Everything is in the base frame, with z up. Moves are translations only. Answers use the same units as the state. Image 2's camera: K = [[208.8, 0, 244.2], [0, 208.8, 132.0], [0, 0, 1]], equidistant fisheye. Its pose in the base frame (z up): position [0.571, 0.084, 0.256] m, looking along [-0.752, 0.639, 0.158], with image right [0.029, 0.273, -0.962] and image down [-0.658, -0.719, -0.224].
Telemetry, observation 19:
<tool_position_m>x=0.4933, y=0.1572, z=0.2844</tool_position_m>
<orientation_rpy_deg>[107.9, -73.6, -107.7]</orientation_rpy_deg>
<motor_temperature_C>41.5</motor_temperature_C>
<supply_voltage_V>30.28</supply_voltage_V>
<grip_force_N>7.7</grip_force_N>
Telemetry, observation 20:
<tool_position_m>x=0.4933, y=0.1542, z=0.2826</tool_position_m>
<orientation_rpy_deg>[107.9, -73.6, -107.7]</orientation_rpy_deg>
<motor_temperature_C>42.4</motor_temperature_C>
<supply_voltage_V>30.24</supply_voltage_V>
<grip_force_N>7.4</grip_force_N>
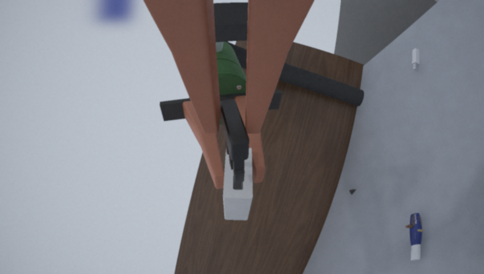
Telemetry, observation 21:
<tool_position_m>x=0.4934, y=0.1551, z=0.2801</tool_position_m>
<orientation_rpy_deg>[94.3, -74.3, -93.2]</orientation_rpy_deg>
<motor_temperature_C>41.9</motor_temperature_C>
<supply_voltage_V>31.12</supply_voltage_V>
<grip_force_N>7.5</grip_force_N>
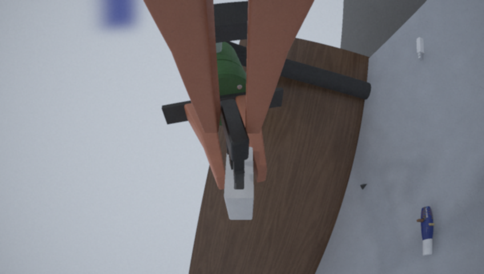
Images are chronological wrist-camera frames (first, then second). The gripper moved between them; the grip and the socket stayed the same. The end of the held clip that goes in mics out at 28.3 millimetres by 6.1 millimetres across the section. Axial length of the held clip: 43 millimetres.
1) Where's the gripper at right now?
x=0.4934, y=0.1551, z=0.2801
